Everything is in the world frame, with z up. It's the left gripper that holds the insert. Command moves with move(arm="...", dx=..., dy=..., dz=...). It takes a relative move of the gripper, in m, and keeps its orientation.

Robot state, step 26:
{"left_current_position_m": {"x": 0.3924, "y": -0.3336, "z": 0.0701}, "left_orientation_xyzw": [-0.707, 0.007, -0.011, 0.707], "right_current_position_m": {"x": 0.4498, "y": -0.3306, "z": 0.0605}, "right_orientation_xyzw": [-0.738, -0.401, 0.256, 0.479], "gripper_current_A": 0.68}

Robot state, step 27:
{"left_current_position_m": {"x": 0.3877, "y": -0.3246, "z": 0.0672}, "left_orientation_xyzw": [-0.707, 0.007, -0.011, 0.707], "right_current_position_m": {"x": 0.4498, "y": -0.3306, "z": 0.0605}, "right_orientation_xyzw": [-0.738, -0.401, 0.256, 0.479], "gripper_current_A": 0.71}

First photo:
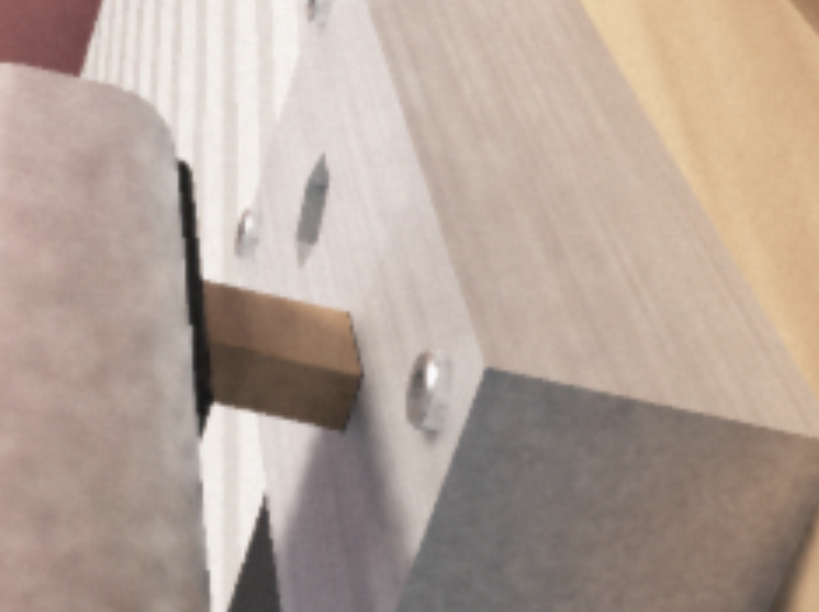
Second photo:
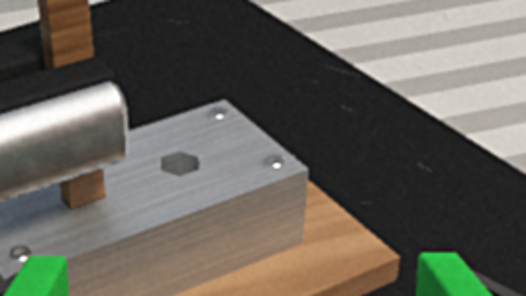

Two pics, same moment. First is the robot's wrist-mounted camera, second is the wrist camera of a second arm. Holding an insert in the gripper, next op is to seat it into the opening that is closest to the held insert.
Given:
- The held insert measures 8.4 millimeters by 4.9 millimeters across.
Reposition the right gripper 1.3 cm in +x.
move(arm="right", dx=0.0130, dy=0.0000, dz=0.0000)
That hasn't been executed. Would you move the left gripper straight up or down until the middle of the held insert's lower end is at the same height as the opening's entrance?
move(arm="left", dx=0.0000, dy=0.0000, dz=-0.0002)
